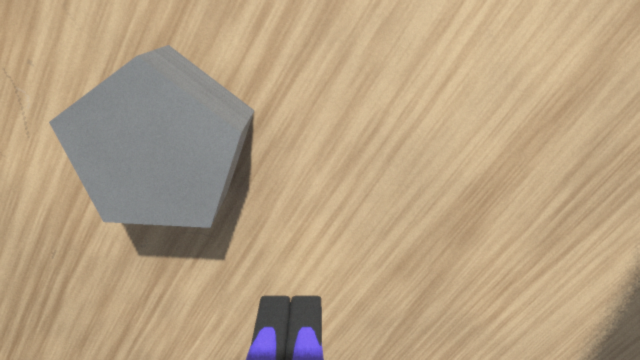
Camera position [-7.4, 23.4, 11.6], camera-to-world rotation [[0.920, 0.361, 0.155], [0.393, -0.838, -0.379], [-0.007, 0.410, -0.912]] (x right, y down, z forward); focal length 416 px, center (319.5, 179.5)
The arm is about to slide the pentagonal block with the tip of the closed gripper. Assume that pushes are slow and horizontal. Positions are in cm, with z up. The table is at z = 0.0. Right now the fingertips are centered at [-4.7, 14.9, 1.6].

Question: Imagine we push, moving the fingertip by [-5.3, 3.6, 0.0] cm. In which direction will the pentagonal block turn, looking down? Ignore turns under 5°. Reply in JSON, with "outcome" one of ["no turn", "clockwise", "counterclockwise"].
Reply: {"outcome": "no turn"}
